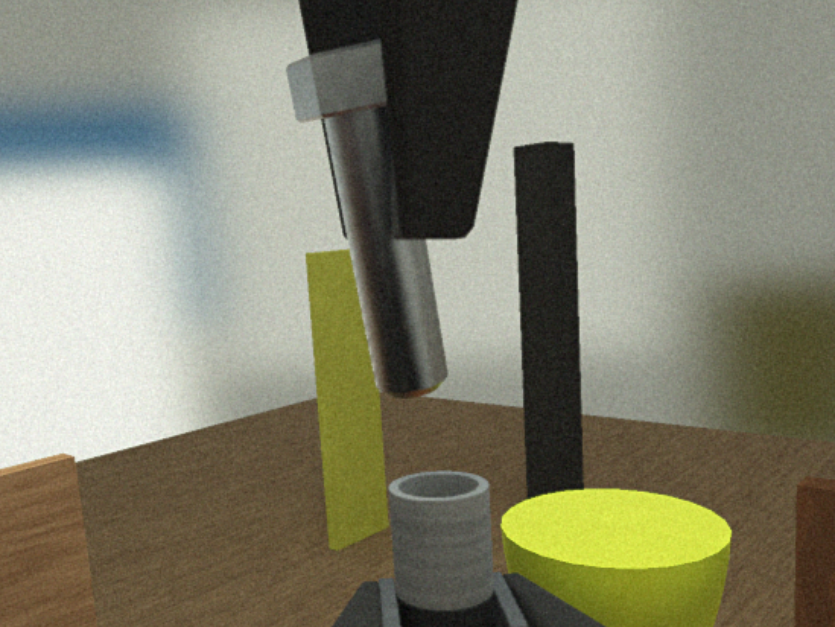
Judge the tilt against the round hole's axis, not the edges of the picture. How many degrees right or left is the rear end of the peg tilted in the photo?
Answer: 6.2° left.
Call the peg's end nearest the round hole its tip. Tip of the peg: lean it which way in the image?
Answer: Left
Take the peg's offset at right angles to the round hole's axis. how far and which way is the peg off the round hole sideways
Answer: 2.8 mm left
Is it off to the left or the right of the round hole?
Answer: left
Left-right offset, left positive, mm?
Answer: 2.8 mm
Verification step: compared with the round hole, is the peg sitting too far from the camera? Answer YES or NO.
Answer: YES
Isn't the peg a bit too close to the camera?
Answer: No
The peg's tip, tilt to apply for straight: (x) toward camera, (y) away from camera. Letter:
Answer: x
